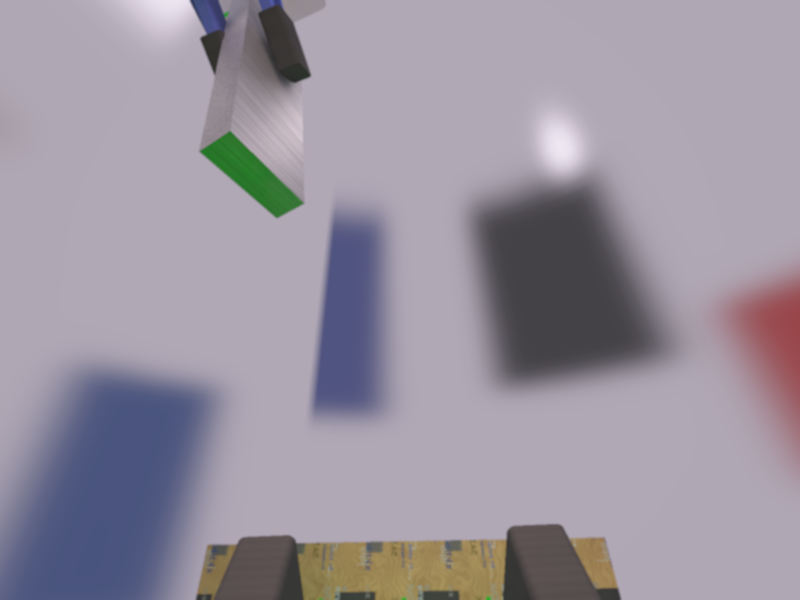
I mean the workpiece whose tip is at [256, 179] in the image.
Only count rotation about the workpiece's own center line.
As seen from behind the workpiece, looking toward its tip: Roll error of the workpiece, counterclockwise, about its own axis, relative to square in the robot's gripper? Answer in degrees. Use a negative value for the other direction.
-11.5
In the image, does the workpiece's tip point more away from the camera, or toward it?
toward
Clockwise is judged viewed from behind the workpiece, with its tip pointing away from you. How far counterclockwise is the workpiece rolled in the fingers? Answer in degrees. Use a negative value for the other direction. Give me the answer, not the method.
-11.5
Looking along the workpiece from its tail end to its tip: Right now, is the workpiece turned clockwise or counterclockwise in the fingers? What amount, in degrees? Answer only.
clockwise, 11.5 degrees
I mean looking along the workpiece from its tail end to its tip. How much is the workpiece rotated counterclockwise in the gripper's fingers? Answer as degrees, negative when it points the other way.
-11.5
